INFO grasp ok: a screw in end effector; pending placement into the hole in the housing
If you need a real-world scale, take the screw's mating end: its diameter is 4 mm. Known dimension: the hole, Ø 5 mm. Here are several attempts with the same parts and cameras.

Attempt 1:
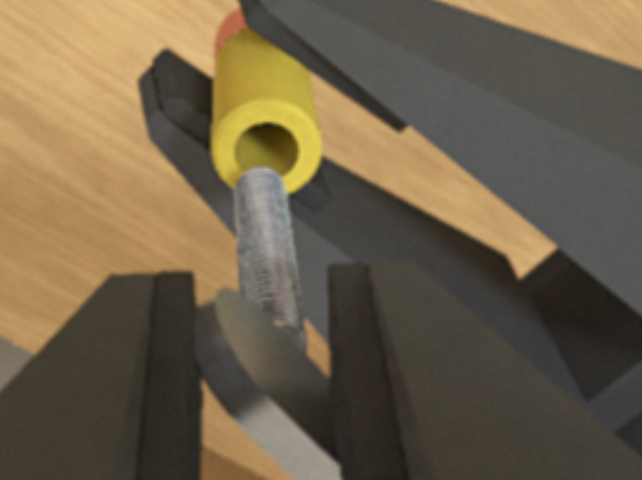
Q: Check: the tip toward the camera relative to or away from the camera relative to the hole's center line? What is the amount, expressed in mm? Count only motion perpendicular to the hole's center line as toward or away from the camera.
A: Away, 2.0 mm
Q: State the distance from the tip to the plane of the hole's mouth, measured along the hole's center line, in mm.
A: 2.5 mm

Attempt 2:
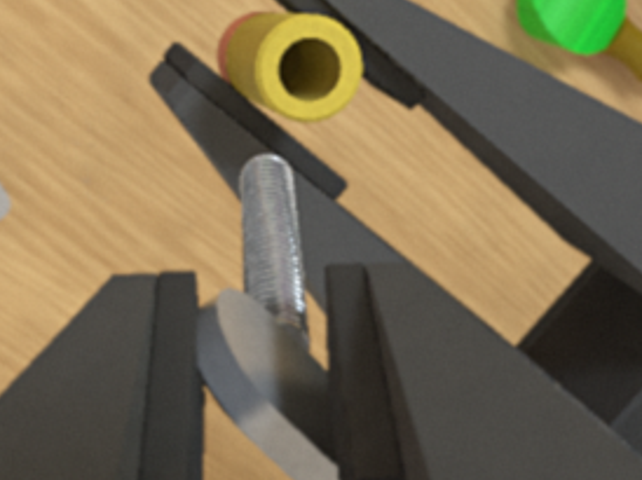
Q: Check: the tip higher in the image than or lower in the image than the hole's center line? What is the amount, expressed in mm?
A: Lower, 7.9 mm
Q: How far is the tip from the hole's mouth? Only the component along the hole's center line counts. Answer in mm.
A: Unclear from nearly end-on: about 0 to 11 mm. A look from the side would help.

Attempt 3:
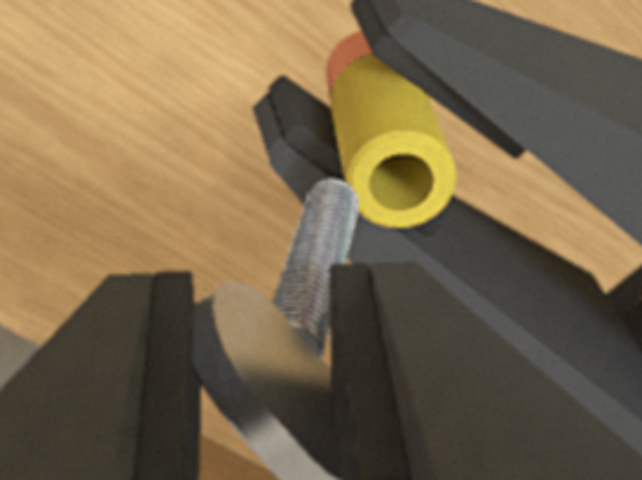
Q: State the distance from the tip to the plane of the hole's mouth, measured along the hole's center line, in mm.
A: 3.3 mm
